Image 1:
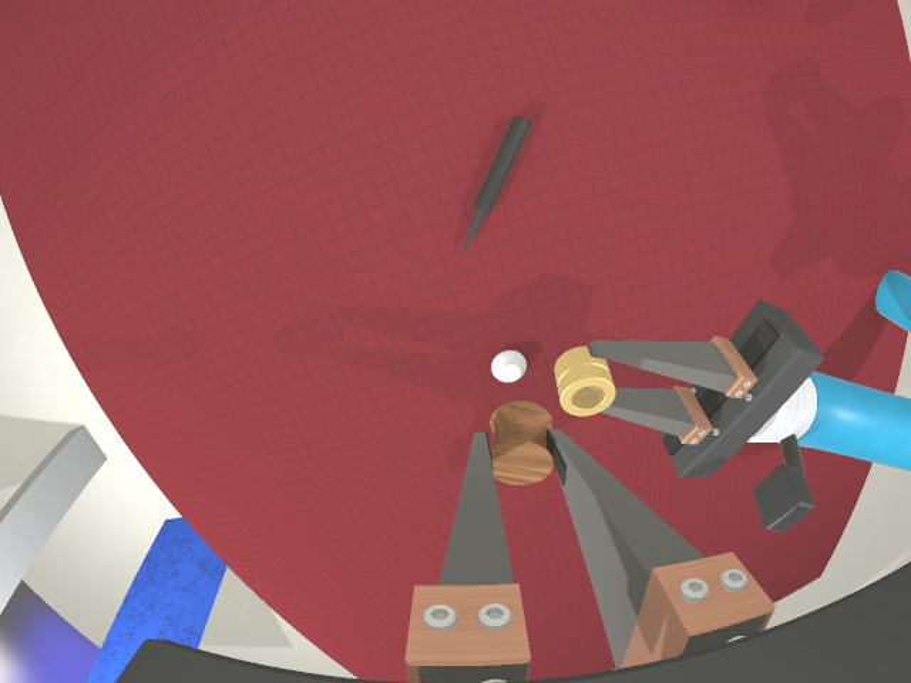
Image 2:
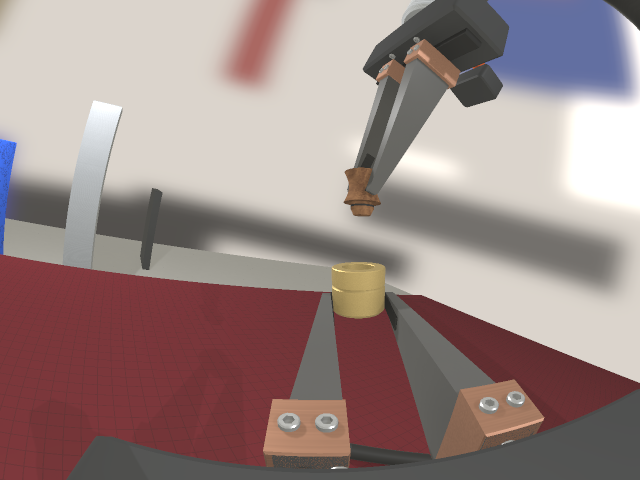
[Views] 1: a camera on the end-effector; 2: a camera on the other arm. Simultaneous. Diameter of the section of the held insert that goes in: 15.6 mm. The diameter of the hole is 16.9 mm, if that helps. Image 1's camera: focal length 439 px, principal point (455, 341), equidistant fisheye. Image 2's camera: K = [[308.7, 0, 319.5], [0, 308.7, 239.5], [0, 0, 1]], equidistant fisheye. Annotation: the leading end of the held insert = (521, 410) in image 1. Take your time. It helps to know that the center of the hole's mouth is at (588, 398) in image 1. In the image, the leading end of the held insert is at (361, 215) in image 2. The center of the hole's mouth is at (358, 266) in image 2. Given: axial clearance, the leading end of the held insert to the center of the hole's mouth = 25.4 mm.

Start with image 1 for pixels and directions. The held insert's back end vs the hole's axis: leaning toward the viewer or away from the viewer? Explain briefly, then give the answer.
If it were straight, the held insert would be seen about 50° from end-on
It's seen about 42° from end-on
Its back end leans 50 - 42 = 8° toward the viewer, so its tip points away from the viewer
=> Toward
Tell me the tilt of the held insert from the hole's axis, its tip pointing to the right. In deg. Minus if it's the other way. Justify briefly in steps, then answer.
Tip at (521, 410)
20 mm back along its center line: (520, 446)
If it were straight, that would be at (525, 450)
The difference has a component of 4.6 px to the left
At about 2.67 px/mm, that's 4.6 / 2.67 = 1.7 mm
Its back end leans asin(1.7 / 20) = 5° that way, so its tip points to the right
=> 5
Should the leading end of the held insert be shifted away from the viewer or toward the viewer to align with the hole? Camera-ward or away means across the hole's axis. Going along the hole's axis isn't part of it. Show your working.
Image 1: tip at (521, 410), hole at (588, 398)
Image 2: tip at (361, 215), hole at (358, 266)
Let g be the gap along the axis, d the offset away from image 1's camera, and s the offset to the right in image 1
s ≈ -30.1 mm
In image 1 it looks -1.7 mm out along the axis: 0.76 g + 0.64 d + 0.06 s = -1.7
In image 2 it looks 33.0 mm out along the axis: 0.98 g - 0.13 d - 0.14 s = 33.0
Solving: g = 25.4 mm, d = -30.0 mm
=> Away
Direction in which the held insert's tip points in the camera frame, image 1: [0.15, -0.55, 0.82]
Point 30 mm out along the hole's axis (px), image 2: (358, 208)
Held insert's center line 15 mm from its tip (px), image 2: (362, 192)
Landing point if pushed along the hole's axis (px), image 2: (362, 254)
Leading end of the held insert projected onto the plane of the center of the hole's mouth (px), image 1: (517, 367)
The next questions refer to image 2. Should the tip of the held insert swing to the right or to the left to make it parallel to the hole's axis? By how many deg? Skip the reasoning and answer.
Right, 3°
